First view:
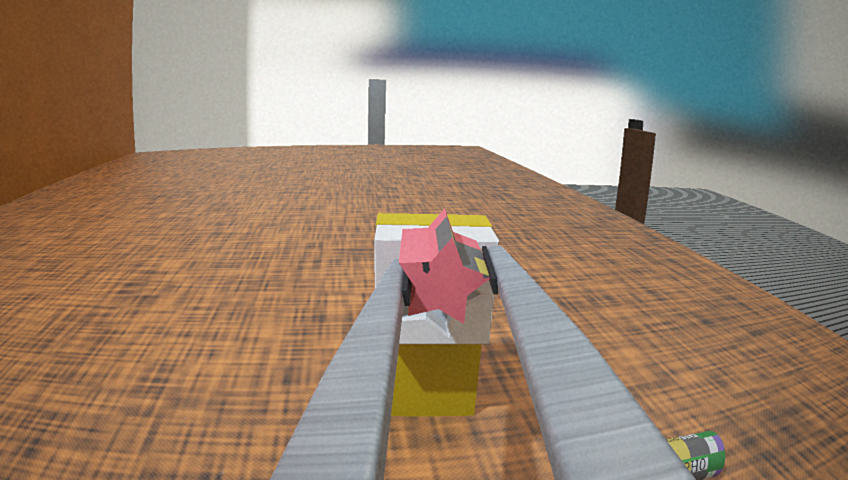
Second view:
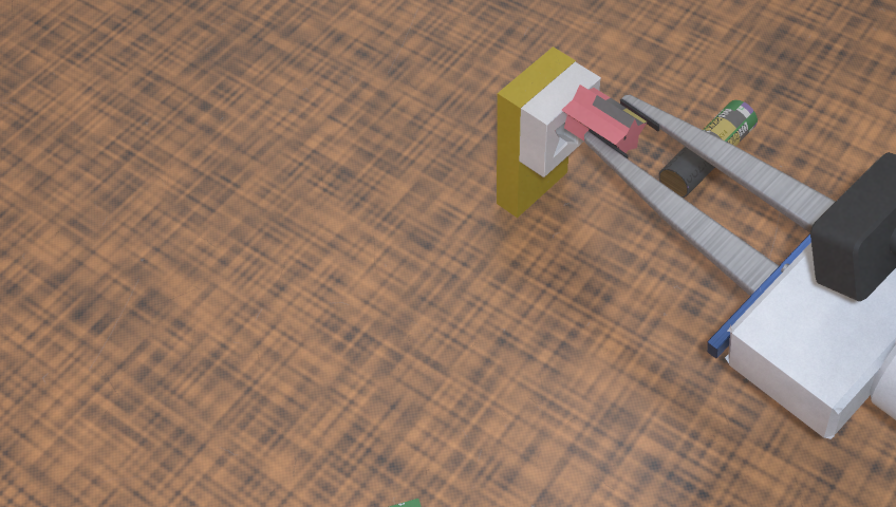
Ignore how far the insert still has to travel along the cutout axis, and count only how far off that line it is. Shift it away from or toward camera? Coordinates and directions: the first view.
Away
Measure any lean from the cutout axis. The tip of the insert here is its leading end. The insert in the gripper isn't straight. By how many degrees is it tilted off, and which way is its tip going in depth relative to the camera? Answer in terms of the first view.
2°, tip away from the camera
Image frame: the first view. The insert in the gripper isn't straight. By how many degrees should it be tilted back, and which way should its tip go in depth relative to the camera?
2°, tip toward the camera
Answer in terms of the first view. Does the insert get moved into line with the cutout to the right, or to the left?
left
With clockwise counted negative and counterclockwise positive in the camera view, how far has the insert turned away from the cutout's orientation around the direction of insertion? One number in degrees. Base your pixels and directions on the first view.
+10°
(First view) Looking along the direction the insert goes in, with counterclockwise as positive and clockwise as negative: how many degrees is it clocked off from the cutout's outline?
10°
